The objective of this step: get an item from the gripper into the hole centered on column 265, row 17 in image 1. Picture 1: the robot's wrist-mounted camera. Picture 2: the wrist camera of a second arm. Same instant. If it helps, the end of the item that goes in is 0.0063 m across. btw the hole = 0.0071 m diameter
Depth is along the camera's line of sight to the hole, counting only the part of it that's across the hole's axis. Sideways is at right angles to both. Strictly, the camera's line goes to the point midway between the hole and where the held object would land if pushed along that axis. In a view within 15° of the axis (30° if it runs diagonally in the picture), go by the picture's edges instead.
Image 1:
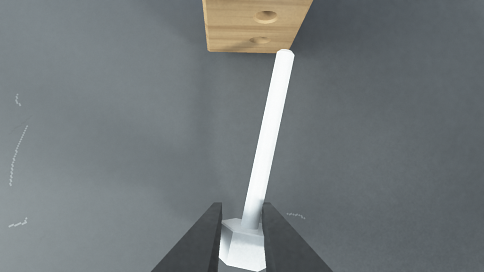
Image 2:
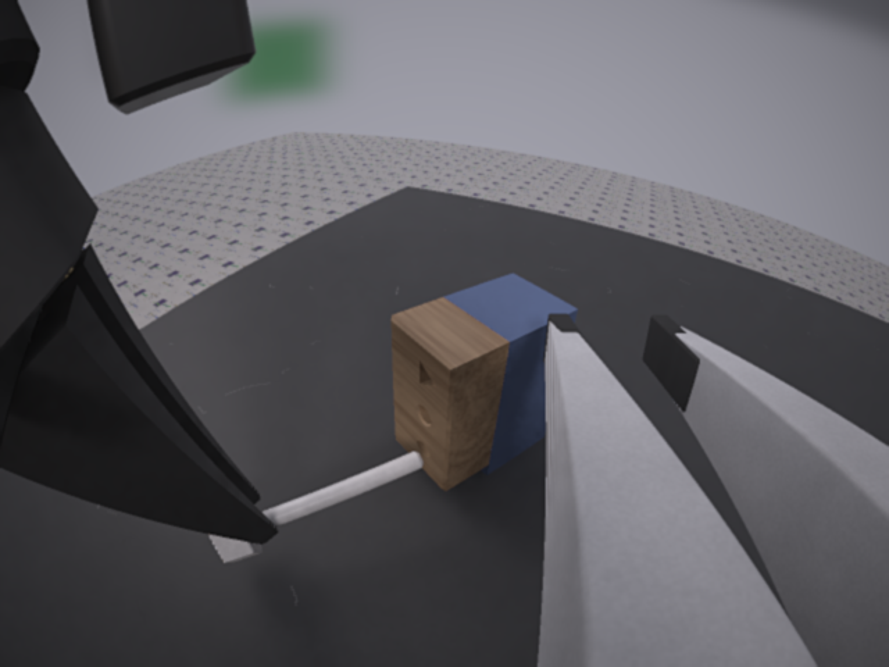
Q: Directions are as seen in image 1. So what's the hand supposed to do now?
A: Tilt the item's back end 13° right and 6° to the near side, pivoting on its leading end. Shift the item 6.8 mm left and 11.1 mm to the near side. Then guide it straight in.
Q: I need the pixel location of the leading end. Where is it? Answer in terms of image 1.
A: (286,50)
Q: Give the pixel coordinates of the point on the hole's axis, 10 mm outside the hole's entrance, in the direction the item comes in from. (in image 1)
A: (266,45)
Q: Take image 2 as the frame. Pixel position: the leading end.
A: (420,458)
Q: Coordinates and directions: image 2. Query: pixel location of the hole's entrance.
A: (423,415)
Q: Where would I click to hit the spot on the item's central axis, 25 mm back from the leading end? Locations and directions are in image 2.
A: (353,486)
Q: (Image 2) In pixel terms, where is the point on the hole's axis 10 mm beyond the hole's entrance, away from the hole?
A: (399,427)
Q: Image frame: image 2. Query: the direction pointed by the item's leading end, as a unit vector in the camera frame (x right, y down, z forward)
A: [0.89, -0.33, 0.31]
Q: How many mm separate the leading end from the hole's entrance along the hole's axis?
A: 7.4 mm
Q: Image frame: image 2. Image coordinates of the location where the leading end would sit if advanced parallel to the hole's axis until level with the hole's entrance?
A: (437,449)
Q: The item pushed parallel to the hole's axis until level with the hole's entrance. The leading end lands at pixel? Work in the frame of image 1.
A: (285,31)
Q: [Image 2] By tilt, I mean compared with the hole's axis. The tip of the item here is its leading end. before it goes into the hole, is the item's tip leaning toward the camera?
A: yes
